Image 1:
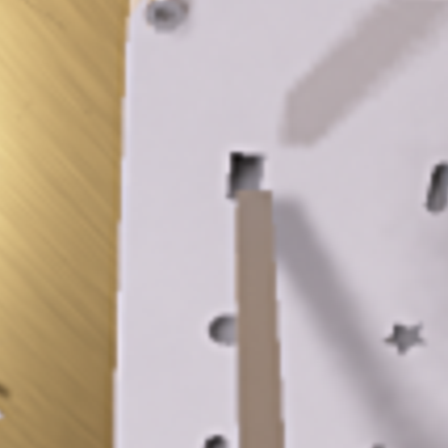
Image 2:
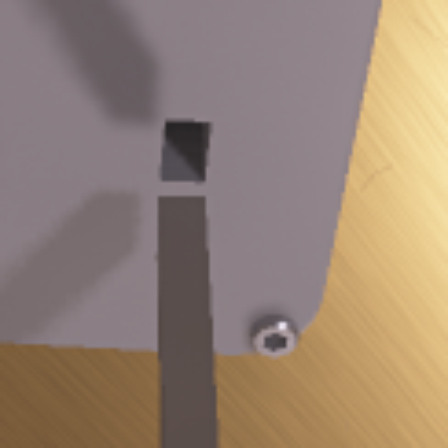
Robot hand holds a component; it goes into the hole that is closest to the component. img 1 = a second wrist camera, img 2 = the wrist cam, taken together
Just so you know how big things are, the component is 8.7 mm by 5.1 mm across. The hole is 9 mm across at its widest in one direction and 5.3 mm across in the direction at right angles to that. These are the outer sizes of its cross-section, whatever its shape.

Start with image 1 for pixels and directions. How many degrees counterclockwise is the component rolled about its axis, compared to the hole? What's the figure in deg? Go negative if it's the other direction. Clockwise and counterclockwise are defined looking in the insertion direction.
2.9
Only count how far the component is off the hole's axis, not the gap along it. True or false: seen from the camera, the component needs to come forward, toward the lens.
False
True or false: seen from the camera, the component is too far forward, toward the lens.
True
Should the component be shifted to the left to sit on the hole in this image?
Yes
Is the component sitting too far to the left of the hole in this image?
No
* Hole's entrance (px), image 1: [245, 177]
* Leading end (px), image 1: [252, 213]
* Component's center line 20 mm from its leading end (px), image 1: [255, 307]
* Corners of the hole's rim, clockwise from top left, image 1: [231, 152], [265, 154], [260, 201], [226, 199]
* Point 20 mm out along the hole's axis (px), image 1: [250, 258]
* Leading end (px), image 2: [180, 227]
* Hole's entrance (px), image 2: [185, 151]
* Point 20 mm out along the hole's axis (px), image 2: [186, 271]
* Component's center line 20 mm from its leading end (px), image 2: [185, 352]
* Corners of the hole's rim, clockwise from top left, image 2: [165, 119], [211, 122], [204, 182], [159, 180]
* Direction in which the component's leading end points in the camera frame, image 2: [0.00, -0.67, 0.74]
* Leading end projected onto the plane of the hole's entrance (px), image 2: [180, 161]
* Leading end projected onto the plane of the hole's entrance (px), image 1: [249, 169]
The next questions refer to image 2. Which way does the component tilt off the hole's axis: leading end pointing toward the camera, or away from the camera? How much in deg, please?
2.3° away
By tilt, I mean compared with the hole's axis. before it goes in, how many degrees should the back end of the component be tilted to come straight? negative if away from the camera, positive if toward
-2.3°
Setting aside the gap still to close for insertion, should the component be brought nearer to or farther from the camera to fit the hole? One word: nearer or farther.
nearer
